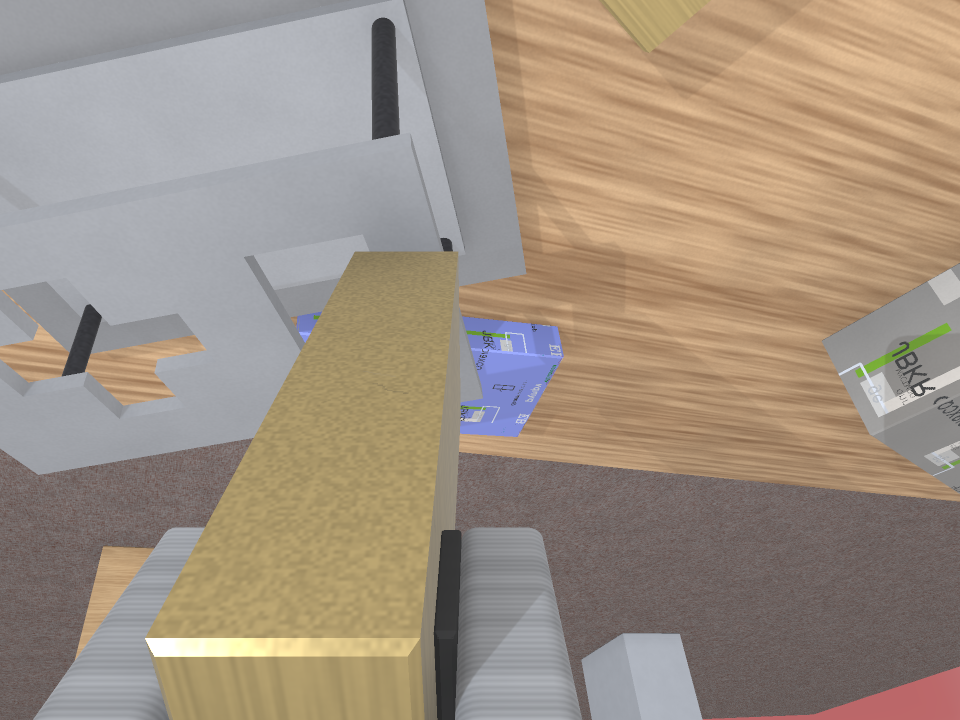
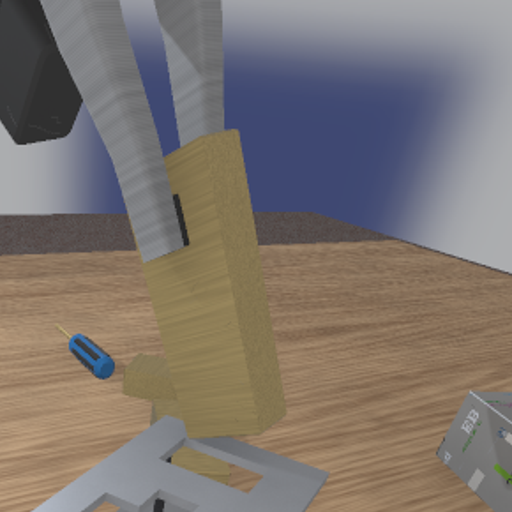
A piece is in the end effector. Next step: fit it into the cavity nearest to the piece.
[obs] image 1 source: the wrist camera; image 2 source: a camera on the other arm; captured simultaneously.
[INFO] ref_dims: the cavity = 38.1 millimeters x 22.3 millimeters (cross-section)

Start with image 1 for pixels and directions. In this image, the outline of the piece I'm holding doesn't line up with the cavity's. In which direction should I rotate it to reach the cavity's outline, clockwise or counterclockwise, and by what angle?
Counterclockwise, 10°.

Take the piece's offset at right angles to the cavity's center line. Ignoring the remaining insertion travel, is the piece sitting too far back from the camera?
No.

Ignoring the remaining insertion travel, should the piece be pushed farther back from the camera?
Yes.

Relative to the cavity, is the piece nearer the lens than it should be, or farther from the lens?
Nearer

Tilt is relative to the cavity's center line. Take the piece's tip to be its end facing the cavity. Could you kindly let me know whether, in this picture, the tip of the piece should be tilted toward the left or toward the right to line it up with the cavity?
The tip should be tilted toward the left.

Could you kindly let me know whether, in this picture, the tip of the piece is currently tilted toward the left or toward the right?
The tip is tilted toward the right.

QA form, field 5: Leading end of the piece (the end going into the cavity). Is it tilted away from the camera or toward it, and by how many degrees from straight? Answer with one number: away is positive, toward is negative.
25°

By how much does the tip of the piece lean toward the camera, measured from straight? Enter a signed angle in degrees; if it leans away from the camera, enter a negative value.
-25°

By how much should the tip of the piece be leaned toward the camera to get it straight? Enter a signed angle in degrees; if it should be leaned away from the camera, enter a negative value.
25°

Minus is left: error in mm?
14.6 mm

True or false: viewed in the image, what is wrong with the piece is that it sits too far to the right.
True
